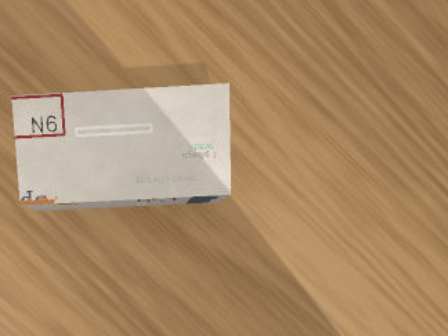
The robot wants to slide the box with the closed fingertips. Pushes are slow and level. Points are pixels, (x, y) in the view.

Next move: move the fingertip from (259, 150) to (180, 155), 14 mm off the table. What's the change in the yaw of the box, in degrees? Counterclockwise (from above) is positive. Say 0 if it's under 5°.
0
